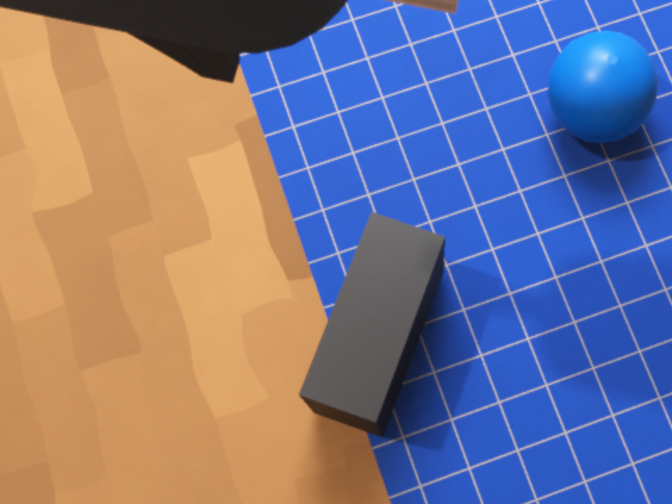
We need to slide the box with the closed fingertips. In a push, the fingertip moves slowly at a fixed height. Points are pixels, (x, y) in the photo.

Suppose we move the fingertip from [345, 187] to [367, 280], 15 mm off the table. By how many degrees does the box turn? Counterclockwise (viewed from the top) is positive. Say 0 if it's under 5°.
-22
